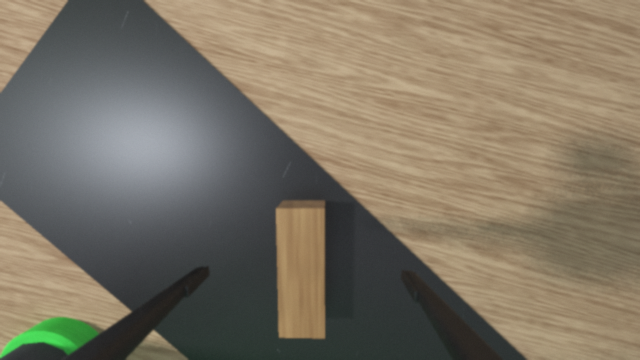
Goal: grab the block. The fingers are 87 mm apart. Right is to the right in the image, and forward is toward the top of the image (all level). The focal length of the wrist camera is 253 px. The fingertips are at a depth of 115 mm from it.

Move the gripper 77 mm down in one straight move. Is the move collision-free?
Yes
